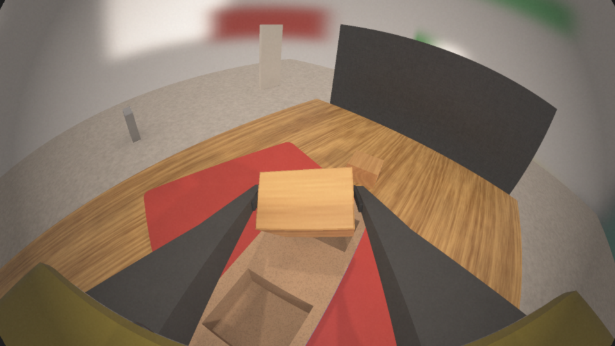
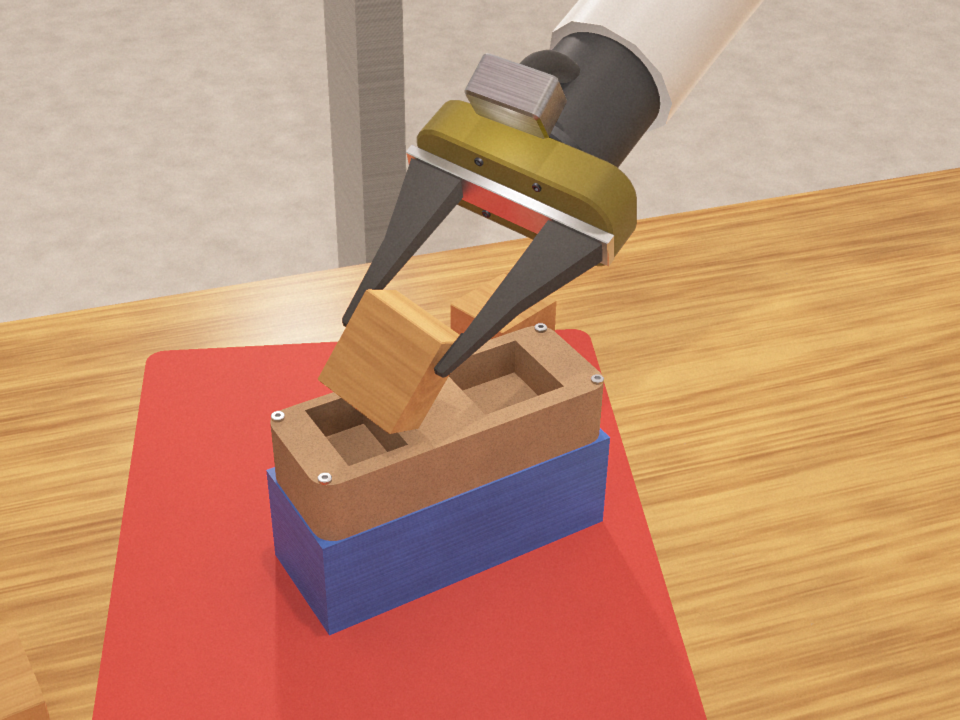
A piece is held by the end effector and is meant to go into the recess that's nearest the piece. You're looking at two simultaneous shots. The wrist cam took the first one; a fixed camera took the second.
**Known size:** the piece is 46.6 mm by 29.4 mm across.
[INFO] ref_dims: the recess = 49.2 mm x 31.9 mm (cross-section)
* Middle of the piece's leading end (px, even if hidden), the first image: (318, 216)
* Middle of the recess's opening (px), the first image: (322, 222)
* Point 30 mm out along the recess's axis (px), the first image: (329, 194)
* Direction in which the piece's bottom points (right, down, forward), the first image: [0.19, 0.35, 0.92]
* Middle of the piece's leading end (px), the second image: (367, 405)
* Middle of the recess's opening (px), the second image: (355, 427)
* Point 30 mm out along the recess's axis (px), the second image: (352, 378)
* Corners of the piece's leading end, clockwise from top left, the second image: (318, 380), (347, 377), (416, 429), (389, 434)
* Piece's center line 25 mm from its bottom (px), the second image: (392, 361)
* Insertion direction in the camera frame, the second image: [-0.01, 0.81, 0.59]
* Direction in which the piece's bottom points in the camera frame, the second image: [-0.49, 0.84, 0.26]
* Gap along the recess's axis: 12.6 mm
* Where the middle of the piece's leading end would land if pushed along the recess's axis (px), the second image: (368, 425)
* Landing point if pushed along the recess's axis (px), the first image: (316, 226)
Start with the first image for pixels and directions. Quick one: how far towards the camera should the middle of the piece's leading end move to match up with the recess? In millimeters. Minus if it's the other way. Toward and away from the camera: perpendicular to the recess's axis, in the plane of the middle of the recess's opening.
-5.4
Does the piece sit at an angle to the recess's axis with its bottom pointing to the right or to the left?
Right
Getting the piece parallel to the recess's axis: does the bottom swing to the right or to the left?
Left
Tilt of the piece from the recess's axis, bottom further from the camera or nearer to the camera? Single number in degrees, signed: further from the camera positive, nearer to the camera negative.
32.6
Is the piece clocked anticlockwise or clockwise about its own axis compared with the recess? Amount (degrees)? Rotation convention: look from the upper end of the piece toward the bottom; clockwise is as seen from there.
25.9° anticlockwise
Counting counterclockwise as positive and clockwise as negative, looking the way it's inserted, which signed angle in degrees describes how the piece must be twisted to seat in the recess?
-25.9°
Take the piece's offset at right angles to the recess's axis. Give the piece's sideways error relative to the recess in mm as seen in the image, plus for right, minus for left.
-3.7 mm
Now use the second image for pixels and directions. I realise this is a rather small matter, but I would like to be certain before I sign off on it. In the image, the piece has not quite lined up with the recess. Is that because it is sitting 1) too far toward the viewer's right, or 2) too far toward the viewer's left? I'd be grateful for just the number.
1
